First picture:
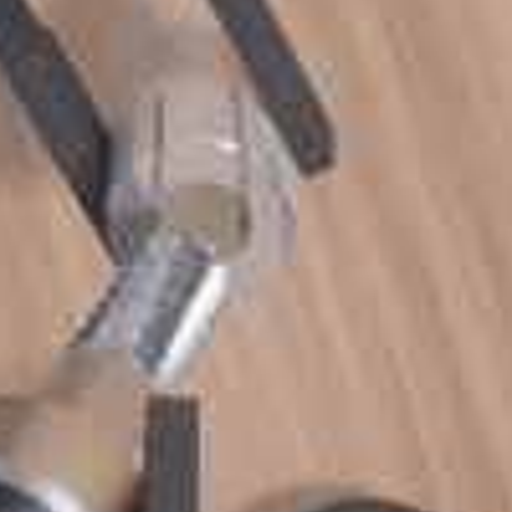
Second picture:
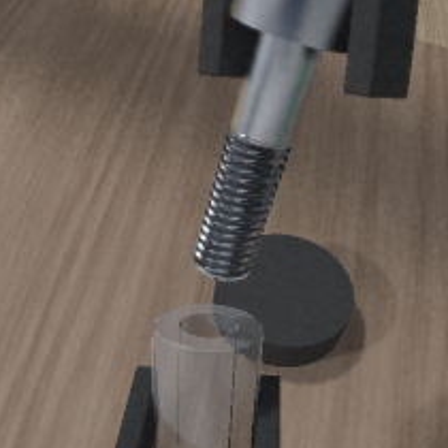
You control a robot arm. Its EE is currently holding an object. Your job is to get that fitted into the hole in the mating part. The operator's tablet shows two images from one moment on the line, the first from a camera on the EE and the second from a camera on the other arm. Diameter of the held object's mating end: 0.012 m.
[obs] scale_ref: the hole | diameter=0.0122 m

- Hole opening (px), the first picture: (201, 226)
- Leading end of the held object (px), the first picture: (180, 276)
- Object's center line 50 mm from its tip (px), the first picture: (29, 508)
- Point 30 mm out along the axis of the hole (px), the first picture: (204, 355)
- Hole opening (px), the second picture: (208, 325)
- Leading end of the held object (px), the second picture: (220, 265)
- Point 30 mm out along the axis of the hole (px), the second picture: (215, 184)
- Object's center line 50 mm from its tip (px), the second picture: (296, 24)
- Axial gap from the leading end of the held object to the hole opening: 14 mm
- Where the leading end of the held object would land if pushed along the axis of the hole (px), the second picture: (217, 329)
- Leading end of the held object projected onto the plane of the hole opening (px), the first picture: (180, 220)
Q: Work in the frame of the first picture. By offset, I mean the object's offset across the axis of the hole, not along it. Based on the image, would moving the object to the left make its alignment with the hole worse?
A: Yes
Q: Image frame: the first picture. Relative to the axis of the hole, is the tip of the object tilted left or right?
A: Right
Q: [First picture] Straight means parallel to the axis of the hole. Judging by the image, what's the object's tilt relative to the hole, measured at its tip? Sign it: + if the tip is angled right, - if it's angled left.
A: 16°
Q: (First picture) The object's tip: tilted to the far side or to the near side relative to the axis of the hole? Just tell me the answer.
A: Far side
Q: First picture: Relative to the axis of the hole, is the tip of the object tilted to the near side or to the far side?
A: Far side
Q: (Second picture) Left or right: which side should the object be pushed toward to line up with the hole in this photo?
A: left
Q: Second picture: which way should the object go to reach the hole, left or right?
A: left
